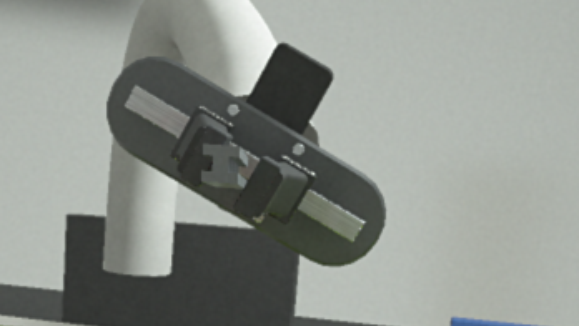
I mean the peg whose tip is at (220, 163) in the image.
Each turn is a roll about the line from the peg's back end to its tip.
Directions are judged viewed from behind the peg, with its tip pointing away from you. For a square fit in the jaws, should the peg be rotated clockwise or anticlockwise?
Anticlockwise
